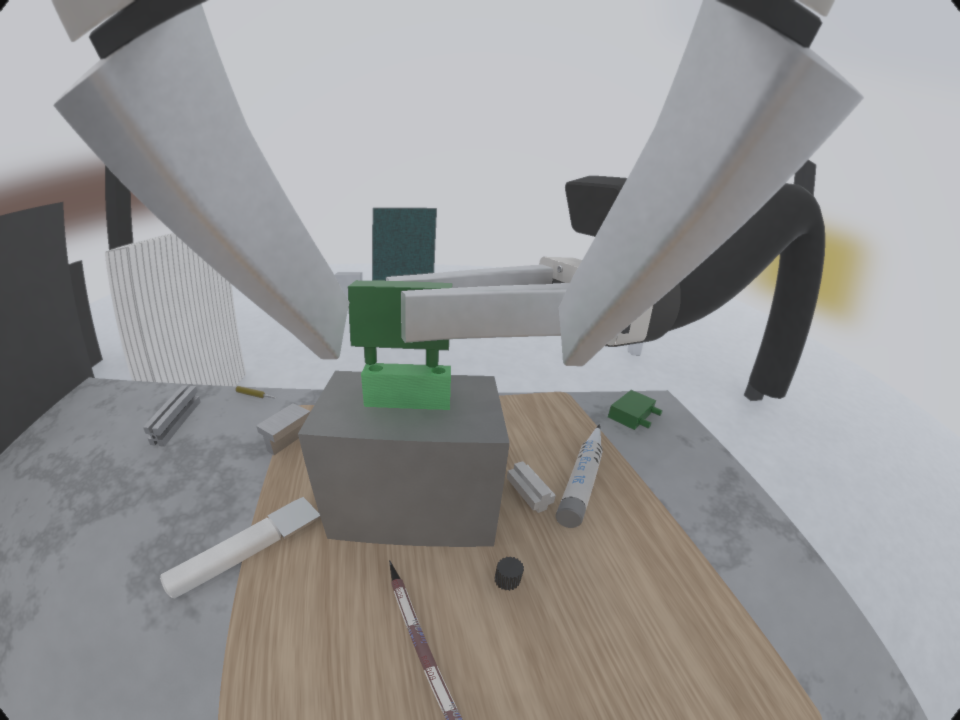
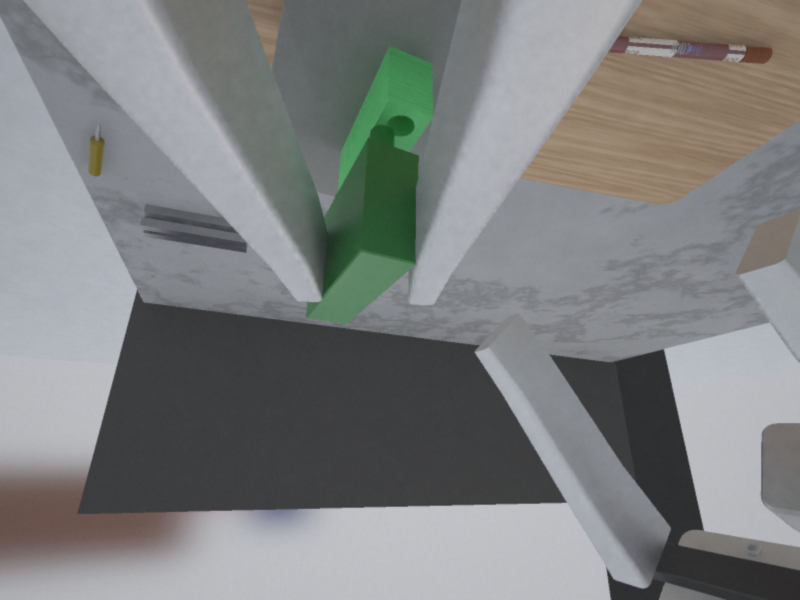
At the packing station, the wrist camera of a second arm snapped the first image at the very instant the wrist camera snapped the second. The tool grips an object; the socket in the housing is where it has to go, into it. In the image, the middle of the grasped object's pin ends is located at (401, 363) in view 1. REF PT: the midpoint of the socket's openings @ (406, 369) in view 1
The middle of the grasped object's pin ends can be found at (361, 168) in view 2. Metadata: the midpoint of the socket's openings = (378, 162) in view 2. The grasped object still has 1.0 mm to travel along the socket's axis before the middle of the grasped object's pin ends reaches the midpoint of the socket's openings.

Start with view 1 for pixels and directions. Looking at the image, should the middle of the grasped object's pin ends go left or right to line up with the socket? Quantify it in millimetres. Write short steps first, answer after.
Leading end at (401, 363), socket at (406, 369)
Gap along the axis ≈ 1.0 mm
Pushed straight in, it lands at (401, 365)
Its miss has a component of 5.5 px left
Scale that way ≈ 1.82 px/mm
Offset = 5.5 / 1.82 = 3.0 mm
So: 3.0 mm right
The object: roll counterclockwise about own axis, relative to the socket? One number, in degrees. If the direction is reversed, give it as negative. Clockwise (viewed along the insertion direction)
-1
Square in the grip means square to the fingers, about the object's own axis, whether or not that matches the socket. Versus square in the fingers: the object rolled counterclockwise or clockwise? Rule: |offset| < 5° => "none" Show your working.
Across its leading end, its midline runs from (364, 362) to (438, 365)
Square in the fingers, that would run from (364, 368) to (436, 359)
So it's rolled about 23° clockwise
So: clockwise
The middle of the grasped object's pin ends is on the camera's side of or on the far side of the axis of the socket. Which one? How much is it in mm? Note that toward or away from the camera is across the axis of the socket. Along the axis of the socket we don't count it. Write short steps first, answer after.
View 1: leading end at (401, 363), socket at (406, 369)
View 2: leading end at (361, 168), socket at (378, 162)
Let g be the gap along the axis, d the offset away from view 1's camera, and s the offset to the right in view 1
s ≈ -3.0 mm
In view 1 it looks 3.1 mm out along the axis: 0.9 g + 0.44 d = 3.1
In view 2 it looks -5.4 mm across the axis (right is positive): -0.98 d + 0.22 s = -5.4
Solving: g = 1.1 mm, d = 4.8 mm
So: 4.8 mm to the far side
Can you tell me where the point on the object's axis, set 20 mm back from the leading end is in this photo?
(400, 329)
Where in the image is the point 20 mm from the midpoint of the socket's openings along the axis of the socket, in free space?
(406, 334)
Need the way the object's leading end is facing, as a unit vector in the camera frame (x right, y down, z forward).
[-0.07, 0.91, 0.40]
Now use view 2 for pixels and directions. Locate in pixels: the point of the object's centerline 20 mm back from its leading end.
(357, 221)
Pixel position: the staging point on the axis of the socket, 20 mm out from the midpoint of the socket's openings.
(376, 216)
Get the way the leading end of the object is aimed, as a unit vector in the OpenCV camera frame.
[0.02, -0.93, 0.37]
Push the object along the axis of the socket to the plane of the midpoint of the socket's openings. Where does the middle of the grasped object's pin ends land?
(361, 165)
